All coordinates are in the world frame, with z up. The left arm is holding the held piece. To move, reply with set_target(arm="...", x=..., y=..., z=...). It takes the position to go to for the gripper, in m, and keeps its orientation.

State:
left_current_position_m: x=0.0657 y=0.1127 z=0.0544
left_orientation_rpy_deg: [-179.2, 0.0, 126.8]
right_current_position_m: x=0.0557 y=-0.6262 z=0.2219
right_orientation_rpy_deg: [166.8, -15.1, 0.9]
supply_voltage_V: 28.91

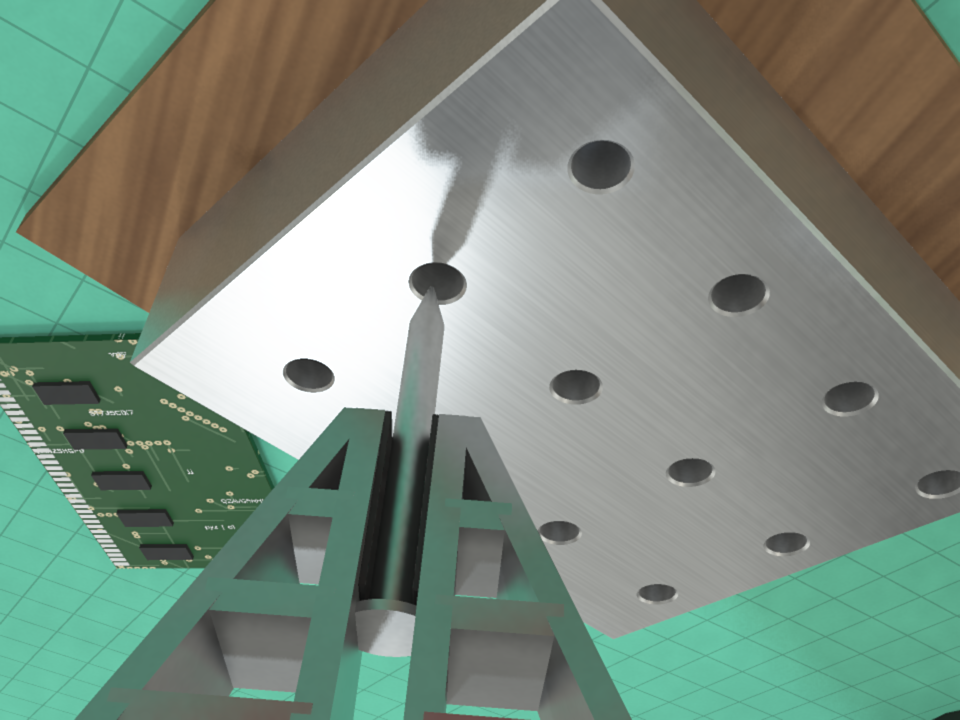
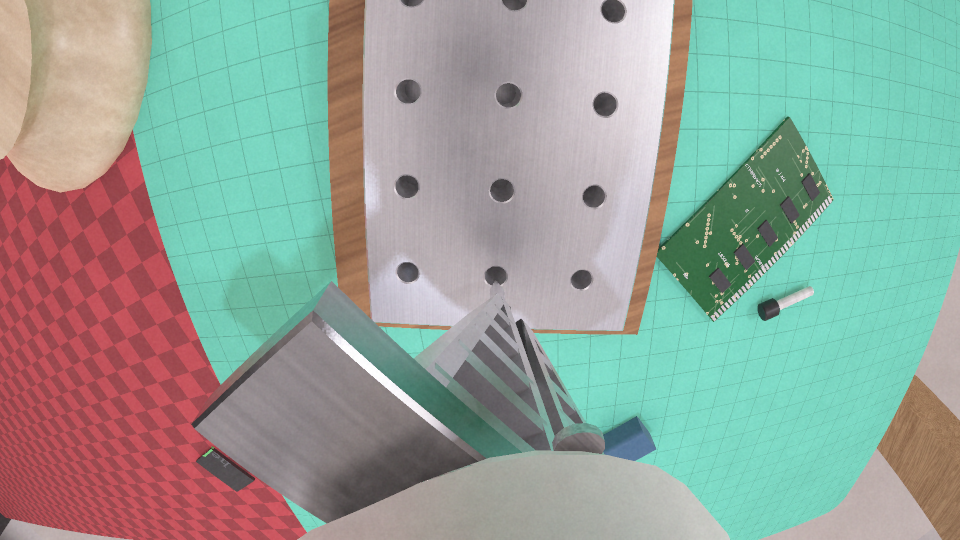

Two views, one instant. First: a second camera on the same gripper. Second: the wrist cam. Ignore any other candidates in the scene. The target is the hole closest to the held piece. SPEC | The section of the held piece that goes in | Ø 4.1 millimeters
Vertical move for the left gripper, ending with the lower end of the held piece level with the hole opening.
set_target(arm="left", x=0.0657, y=0.1127, z=0.0530)
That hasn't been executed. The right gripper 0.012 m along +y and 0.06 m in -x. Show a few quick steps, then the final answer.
Now at x=0.0557 y=-0.6262 z=0.2219
Move by x=-0.0600 y=0.0120 z=0.0000
x: 0.0557 - 0.0600 = -0.0043
y: -0.6262 + 0.0120 = -0.6142
z: 0.2219 + 0.0000 = 0.2219
So: set_target(arm="right", x=-0.0043, y=-0.6142, z=0.2219)
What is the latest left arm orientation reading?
[-179.2, 0.0, 126.8]
